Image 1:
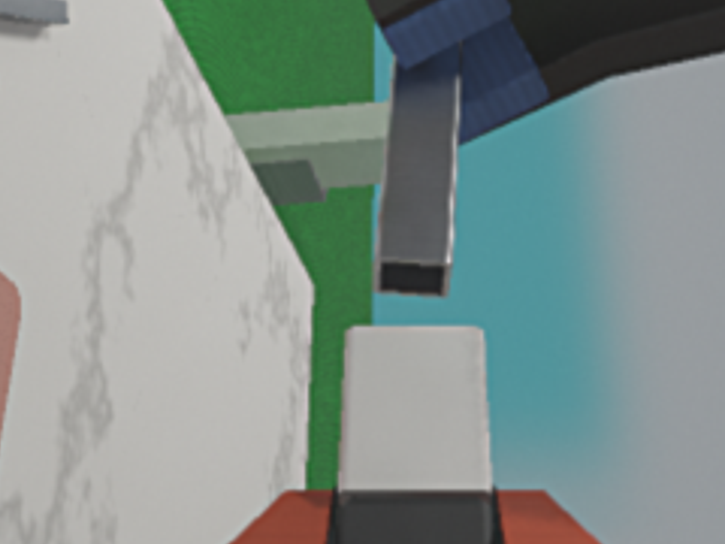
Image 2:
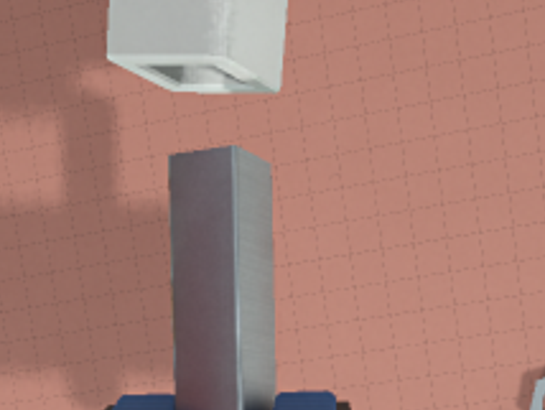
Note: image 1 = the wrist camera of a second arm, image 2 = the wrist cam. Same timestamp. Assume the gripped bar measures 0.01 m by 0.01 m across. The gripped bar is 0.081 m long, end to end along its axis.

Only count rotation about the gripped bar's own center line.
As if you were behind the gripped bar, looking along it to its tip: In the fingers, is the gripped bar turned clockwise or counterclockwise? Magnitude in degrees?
23° counterclockwise
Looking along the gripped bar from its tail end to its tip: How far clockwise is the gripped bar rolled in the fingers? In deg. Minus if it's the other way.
-23
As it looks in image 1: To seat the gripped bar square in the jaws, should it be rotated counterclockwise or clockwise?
counterclockwise
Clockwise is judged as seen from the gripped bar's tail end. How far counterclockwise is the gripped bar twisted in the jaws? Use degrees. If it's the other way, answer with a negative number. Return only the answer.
23
